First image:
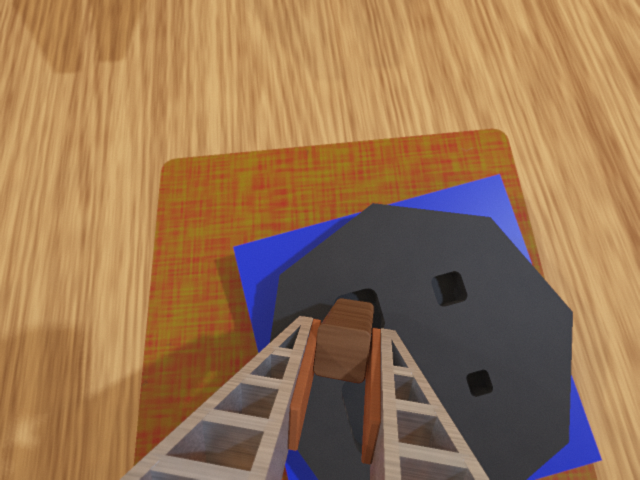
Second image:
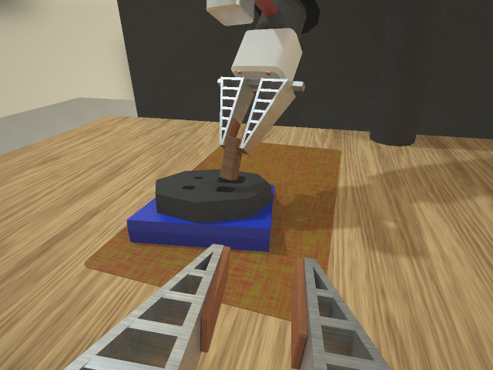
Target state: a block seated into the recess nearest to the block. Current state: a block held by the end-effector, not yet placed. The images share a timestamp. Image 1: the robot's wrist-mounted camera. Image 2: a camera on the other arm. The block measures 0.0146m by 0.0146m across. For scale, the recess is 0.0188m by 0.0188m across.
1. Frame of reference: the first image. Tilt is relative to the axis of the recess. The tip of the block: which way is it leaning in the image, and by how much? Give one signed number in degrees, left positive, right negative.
-7°
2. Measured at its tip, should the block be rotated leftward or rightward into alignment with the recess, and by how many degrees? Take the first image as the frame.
Leftward, 7°
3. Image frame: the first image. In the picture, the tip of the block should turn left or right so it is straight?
left
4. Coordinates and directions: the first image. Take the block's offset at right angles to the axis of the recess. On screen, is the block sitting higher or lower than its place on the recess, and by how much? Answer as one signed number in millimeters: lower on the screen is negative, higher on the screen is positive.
-1.4 mm
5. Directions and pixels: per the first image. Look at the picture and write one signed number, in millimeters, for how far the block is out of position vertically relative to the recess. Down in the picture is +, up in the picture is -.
+1.4 mm
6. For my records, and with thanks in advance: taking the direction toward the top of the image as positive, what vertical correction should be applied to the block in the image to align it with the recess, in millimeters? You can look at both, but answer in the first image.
+1.4 mm
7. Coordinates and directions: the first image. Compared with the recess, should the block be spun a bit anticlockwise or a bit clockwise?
anticlockwise
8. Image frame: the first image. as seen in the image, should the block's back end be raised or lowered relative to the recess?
it should be raised.
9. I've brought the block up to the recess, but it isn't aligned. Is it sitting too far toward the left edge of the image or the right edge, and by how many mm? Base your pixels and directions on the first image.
The left edge, 3.2 mm
